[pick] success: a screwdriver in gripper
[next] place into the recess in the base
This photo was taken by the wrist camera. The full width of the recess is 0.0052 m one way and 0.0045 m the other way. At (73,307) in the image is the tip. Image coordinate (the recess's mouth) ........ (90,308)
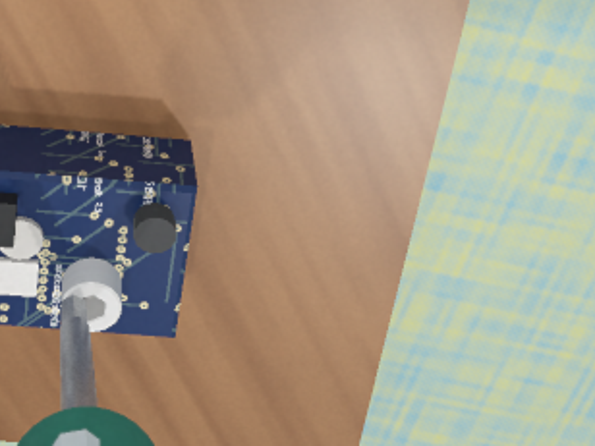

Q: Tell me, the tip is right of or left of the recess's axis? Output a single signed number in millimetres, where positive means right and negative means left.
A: -2.8

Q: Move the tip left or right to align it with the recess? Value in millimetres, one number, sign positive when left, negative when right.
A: -2.8

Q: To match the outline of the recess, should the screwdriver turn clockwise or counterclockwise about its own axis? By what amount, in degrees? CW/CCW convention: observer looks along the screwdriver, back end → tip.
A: 5° clockwise

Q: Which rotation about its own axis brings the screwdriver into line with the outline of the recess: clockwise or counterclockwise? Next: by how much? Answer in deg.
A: 5° clockwise

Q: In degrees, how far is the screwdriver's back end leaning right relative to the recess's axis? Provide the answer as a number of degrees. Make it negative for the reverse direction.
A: 3

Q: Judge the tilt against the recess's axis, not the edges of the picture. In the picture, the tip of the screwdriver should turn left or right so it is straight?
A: right

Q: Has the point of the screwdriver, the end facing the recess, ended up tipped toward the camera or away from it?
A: Away from it

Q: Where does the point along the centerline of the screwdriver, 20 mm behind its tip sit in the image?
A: (76,358)

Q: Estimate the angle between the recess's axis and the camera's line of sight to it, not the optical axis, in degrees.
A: 40

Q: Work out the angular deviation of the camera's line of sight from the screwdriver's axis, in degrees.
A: 19

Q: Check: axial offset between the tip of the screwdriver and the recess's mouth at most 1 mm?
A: Yes

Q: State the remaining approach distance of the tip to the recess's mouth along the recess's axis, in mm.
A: 0.8 mm

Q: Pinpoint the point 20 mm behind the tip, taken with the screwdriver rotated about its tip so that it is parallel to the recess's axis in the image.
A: (67,405)

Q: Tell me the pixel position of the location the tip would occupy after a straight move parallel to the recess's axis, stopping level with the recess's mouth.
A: (73,304)
